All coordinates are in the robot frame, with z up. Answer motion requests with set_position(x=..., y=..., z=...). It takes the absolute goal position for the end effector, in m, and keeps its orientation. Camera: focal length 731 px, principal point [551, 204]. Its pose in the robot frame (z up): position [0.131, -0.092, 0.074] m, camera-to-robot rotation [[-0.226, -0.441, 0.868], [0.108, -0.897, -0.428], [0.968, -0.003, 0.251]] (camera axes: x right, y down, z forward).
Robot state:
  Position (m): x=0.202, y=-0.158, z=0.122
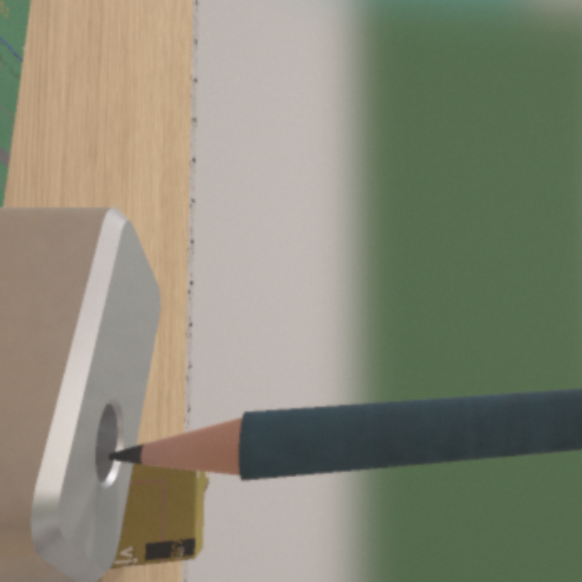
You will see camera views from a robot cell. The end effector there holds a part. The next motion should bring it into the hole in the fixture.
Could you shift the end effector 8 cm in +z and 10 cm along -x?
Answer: set_position(x=0.102, y=-0.158, z=0.202)
